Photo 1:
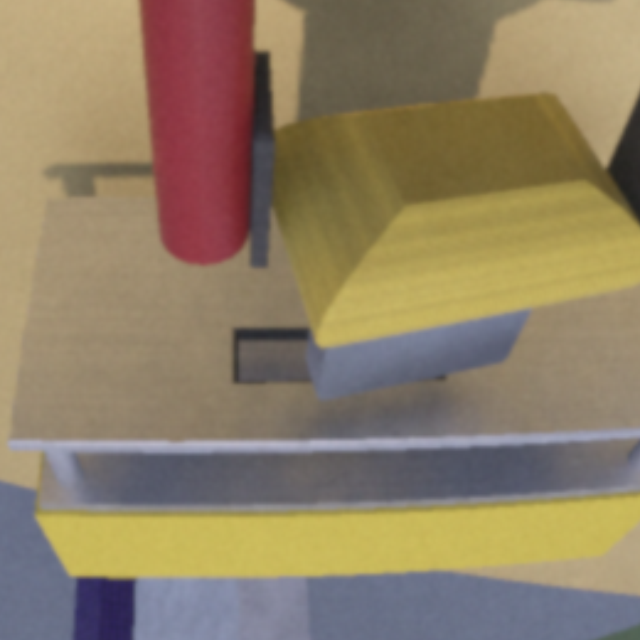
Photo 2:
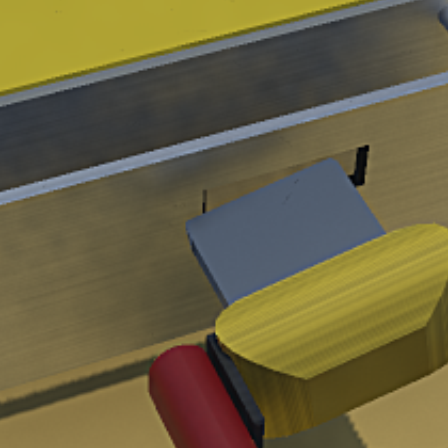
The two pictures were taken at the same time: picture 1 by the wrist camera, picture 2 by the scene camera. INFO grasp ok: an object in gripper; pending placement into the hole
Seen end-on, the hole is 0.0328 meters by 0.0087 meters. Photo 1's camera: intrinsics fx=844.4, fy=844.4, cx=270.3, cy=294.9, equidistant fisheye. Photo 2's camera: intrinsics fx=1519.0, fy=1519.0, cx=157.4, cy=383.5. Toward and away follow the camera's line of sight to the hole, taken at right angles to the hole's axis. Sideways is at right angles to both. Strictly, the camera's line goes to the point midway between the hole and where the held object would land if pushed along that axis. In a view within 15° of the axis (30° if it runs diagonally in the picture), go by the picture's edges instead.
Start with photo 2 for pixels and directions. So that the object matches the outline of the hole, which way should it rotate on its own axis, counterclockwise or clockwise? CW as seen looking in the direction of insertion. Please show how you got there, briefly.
Across its leading end, its midline runs from [189, 232] to [331, 169]
Matched to the hole, that would run from [187, 221] to [331, 180]
So it's rolled about 12° counterclockwise
Answer: clockwise

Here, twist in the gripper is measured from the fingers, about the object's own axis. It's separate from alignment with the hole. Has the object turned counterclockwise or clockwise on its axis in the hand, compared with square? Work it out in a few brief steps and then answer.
Across its leading end, its midline runs from [189, 232] to [331, 169]
Square in the fingers, that would run from [187, 221] to [331, 180]
So it's rolled about 12° counterclockwise
Answer: counterclockwise

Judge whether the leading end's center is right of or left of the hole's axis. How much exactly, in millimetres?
5.3 mm left

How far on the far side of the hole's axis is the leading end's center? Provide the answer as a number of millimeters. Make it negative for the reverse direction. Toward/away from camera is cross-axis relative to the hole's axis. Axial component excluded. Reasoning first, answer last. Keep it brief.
Photo 2: leading end at [260, 200], hole at [285, 187]
Photo 1: leading end at [407, 364], hole at [339, 354]
Let g be the gap along the axis, d the offset away from photo 2's camera, and s the offset to the right in photo 2
s ≈ -5.3 mm
In photo 2 it looks -0.5 mm out along the axis: 0.76 g + 0.64 d + 0.01 s = -0.5
In photo 1 it looks 10.6 mm across the axis (right is positive): -0.63 d - 0.78 s = 10.6
Solving: g = 8.1 mm, d = -10.3 mm
Answer: -10.3
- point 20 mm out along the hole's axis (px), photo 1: [353, 279]
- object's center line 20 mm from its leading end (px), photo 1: [432, 285]
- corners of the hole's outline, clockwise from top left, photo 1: [238, 332], [433, 330], [440, 375], [238, 378]
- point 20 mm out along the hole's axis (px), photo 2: [330, 257]
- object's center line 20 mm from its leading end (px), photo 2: [305, 273]
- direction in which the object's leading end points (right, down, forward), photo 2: [-0.36, -0.72, 0.59]
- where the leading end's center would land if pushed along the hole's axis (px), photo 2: [243, 173]
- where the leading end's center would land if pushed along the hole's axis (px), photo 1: [399, 390]

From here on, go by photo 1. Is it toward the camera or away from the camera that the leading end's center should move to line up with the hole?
away

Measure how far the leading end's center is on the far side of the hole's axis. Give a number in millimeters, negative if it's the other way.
-3.9
